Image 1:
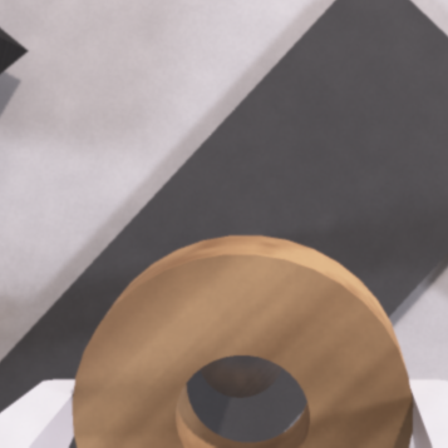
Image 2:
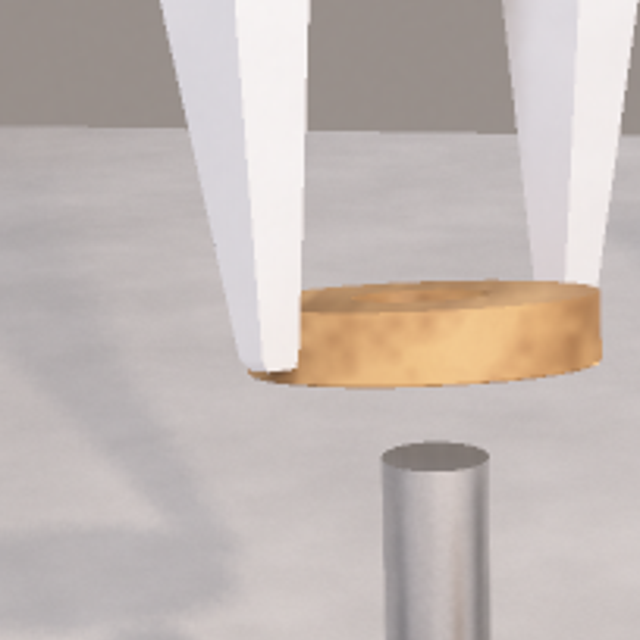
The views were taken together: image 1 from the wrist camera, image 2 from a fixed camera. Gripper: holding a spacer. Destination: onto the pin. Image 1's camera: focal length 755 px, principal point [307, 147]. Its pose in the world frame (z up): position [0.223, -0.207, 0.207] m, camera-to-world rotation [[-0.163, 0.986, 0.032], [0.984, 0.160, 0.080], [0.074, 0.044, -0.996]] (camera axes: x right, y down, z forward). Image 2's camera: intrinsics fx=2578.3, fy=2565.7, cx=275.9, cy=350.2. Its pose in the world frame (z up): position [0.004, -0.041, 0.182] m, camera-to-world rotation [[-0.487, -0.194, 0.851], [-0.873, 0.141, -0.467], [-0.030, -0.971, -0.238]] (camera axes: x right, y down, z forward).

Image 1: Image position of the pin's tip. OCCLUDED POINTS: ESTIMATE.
[241, 355]
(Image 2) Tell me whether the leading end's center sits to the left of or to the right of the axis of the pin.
left
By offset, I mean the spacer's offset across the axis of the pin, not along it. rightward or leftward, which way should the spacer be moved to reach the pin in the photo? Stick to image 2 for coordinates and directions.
rightward
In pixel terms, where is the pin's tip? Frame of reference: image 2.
[435, 456]
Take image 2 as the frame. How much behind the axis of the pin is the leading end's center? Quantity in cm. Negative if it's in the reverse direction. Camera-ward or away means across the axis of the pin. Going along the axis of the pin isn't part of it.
-0.03
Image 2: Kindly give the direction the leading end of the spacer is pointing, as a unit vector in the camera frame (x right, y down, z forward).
[0.04, 0.99, 0.10]
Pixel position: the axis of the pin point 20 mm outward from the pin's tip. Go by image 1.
[239, 406]
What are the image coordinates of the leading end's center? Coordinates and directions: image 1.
[248, 385]
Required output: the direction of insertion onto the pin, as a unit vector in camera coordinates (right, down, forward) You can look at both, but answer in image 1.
[-0.07, -0.04, 1.00]
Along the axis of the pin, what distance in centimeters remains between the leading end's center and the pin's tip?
1.15 cm
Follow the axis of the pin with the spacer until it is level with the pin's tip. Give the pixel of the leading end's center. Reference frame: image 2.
[425, 457]
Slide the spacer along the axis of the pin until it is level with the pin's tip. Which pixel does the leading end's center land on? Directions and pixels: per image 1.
[248, 358]
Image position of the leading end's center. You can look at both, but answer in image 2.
[423, 366]
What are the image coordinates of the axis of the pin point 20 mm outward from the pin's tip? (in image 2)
[432, 297]
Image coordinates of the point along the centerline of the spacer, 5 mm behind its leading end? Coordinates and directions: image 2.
[422, 325]
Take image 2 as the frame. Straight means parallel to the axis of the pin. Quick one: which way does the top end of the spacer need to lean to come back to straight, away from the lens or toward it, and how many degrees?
Toward the lens, 7.8°
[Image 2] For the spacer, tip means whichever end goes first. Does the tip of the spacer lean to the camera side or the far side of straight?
It leans to the camera side, by 7.8°.
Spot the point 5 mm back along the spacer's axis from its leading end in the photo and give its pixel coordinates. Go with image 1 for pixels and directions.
[245, 404]
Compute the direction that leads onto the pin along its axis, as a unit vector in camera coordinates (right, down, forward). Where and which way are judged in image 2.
[0.03, 0.97, 0.24]
